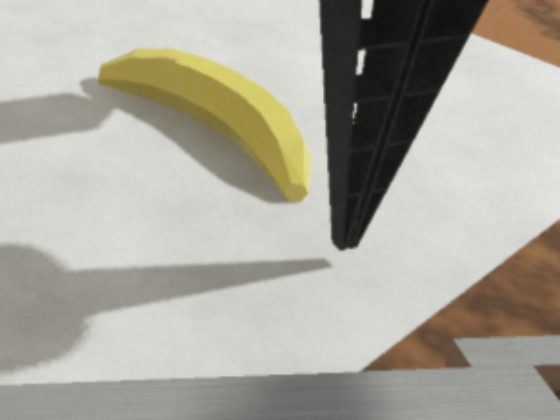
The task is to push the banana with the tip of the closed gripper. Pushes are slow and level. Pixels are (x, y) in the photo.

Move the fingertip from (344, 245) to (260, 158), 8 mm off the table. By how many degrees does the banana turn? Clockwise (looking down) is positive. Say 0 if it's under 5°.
0
